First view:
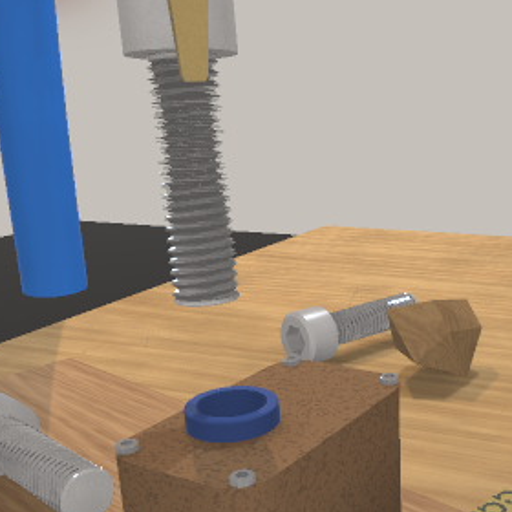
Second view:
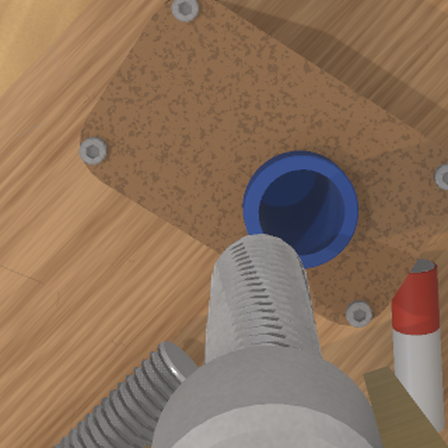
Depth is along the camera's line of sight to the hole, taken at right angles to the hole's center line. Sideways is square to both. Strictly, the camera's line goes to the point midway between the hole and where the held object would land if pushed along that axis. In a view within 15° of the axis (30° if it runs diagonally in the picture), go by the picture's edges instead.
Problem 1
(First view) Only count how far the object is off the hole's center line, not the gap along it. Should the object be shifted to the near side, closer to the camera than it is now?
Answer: Yes
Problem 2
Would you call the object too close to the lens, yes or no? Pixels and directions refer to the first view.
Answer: No
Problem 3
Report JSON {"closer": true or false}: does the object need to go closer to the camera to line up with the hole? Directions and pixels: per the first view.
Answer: {"closer": true}
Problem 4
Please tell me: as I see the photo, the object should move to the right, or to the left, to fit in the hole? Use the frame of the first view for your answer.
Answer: To the right
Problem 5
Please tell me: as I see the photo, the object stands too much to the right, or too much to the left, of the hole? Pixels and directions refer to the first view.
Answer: Too much to the left
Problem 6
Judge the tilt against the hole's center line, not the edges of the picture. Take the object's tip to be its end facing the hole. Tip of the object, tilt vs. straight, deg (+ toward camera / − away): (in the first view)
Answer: 3.8°
